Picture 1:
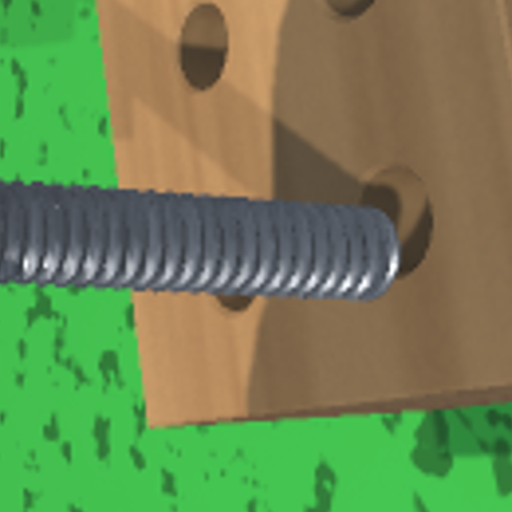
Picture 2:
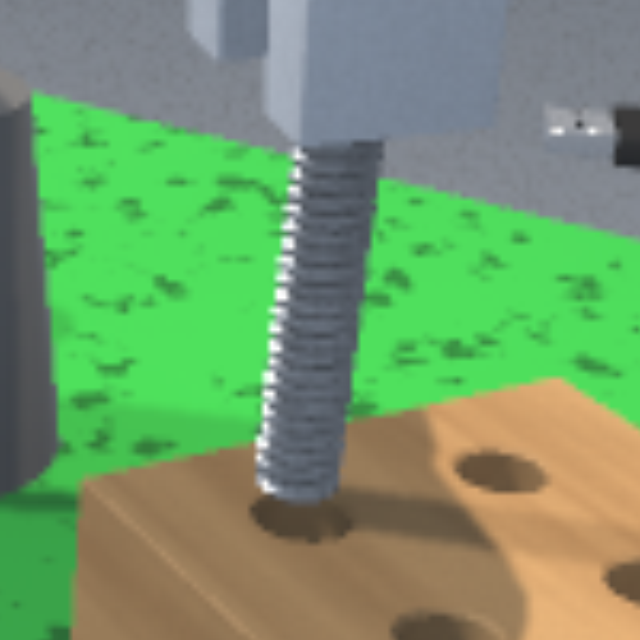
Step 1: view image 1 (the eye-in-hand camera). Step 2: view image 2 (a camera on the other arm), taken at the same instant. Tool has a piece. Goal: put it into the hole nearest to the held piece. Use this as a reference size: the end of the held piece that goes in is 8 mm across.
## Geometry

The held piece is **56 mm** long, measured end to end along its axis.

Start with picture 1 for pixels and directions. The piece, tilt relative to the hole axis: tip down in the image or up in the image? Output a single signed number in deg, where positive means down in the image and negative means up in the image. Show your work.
Tip at [369, 254]
30 mm back along its center line: [42, 234]
If it were straight, that would be at [41, 260]
The difference has a component of 26.0 px up in the image
At about 13.37 px/mm, that's 26.0 / 13.37 = 1.9 mm
Its rear end leans asin(1.9 / 30) = 4° that way, so its tip points down in the image
Answer: 4
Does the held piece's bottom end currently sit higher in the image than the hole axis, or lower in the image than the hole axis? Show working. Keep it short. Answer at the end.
Tip at [369, 254], hole at [388, 220]
Gap along the axis ≈ 2.0 mm
Pushed straight in, it lands at [388, 253]
Its miss has a component of 33.4 px down in the image
Scale that way ≈ 12.18 px/mm
Offset = 33.4 / 12.18 = 2.7 mm
Answer: Lower
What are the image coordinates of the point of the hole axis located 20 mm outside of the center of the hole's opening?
[179, 222]
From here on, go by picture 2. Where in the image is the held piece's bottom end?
[296, 481]
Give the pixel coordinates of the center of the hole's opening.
[304, 515]
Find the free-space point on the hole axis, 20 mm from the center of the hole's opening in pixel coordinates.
[324, 312]
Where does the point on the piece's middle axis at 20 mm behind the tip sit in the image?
[321, 285]
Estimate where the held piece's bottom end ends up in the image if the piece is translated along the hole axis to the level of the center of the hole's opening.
[294, 500]
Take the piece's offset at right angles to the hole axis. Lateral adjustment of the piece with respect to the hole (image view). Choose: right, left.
Right
